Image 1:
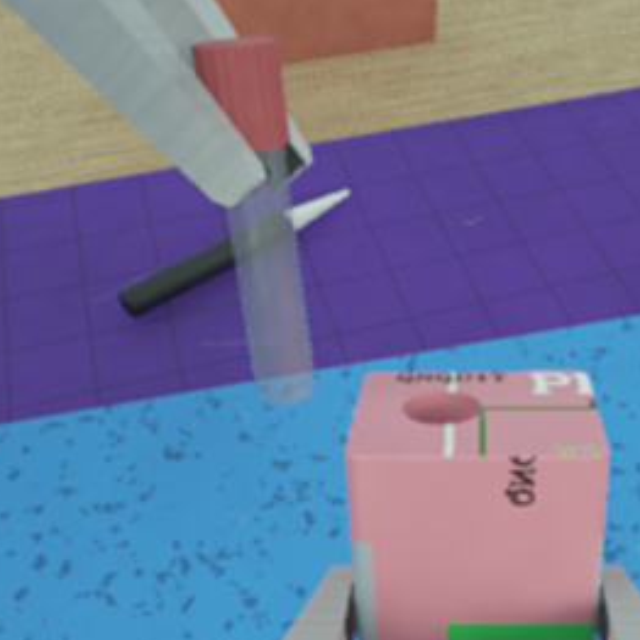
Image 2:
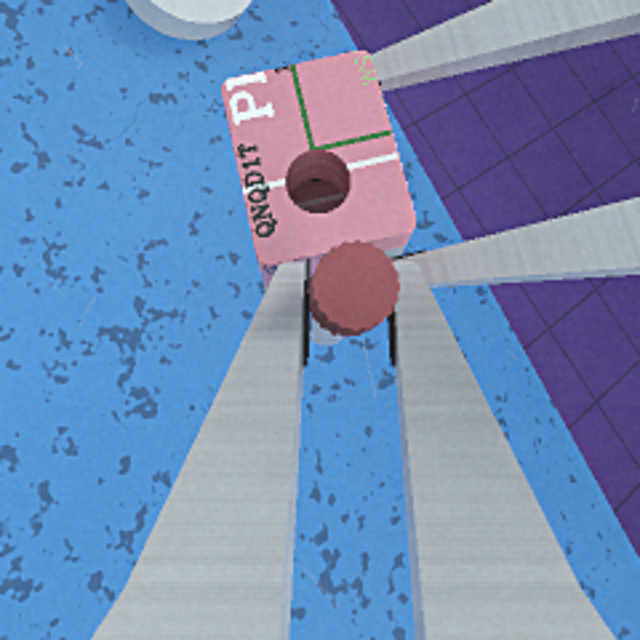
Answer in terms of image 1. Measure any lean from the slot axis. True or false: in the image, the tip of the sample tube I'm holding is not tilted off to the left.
True
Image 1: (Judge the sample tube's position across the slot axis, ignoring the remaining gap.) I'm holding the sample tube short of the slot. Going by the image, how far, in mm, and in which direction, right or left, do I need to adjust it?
21.9 mm, right
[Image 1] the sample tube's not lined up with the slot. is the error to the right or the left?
to the left
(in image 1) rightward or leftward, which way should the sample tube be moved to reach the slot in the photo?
rightward
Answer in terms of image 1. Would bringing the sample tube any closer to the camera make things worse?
No
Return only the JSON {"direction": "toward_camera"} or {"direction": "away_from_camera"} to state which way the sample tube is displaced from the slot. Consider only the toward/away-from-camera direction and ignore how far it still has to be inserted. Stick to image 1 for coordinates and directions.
{"direction": "away_from_camera"}
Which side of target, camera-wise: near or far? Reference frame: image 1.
Far.
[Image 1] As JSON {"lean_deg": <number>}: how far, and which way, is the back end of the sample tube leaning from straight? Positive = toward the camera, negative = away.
{"lean_deg": 2}
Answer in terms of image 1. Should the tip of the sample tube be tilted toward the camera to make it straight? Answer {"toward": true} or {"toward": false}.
{"toward": true}
